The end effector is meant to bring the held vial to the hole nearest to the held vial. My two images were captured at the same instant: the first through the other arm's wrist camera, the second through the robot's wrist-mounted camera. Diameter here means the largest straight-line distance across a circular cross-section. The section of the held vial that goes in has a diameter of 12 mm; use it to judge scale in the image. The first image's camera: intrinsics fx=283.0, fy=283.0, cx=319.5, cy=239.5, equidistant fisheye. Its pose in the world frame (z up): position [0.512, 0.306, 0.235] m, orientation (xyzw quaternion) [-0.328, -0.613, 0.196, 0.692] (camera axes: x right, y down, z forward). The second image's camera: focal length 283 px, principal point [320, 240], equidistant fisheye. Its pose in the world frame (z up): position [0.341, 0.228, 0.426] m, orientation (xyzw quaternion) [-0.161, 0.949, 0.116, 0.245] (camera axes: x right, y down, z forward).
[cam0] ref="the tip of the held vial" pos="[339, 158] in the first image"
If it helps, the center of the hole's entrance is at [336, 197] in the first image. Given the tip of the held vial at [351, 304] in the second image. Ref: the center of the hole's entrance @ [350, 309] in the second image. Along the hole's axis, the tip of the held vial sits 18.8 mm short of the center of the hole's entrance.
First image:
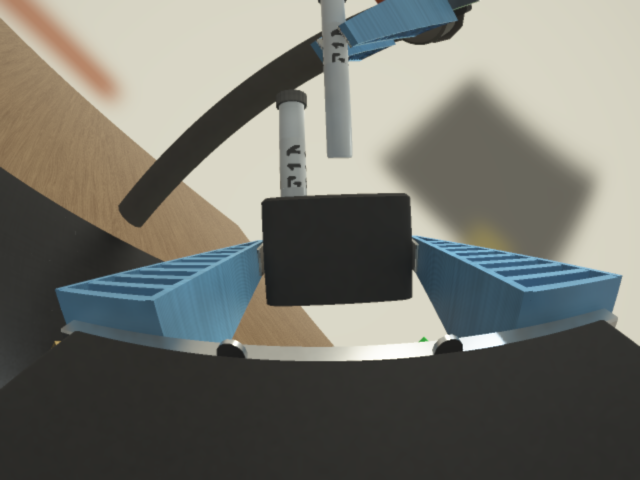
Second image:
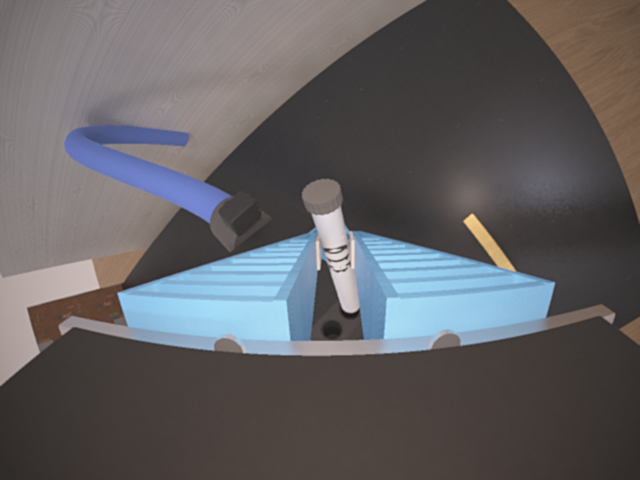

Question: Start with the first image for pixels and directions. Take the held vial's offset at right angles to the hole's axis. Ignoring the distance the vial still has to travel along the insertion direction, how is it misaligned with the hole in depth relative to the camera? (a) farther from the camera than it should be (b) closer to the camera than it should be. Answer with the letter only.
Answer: a

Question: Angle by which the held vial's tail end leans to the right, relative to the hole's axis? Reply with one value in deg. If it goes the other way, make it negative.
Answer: 1

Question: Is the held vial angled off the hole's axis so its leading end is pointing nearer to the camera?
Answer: no

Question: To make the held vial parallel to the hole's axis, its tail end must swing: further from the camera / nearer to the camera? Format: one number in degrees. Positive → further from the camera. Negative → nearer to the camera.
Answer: 12

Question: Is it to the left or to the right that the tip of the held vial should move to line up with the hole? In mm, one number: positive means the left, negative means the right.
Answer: 2.6
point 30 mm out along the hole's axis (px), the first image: [332, 134]
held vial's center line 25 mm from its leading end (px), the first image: [337, 106]
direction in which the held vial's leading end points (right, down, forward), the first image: [0.03, 0.97, 0.23]
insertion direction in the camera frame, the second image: [0.06, 0.55, 0.83]
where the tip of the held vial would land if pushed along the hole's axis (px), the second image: [350, 314]
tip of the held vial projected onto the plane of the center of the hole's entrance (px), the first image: [341, 197]

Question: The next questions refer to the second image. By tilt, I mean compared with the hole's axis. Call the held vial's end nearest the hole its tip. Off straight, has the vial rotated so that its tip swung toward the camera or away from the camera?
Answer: Toward the camera
